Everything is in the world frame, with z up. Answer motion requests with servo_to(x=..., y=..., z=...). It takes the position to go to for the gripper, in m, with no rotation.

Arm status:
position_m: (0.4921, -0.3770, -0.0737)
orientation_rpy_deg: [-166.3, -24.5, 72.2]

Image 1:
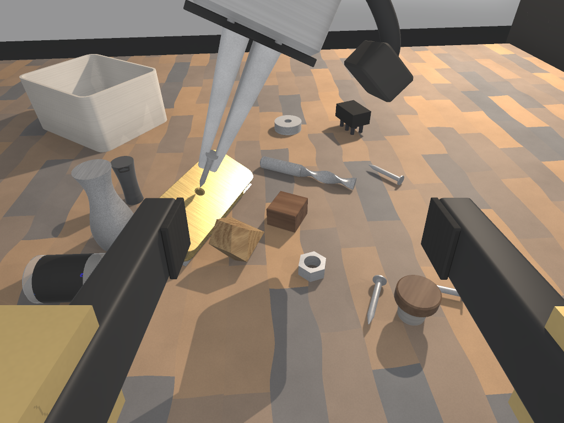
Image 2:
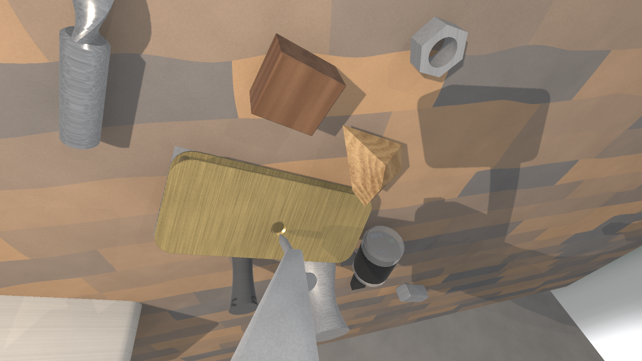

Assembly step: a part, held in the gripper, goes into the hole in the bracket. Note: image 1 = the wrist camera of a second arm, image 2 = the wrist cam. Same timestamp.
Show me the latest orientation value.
[-166.3, -24.5, 72.2]
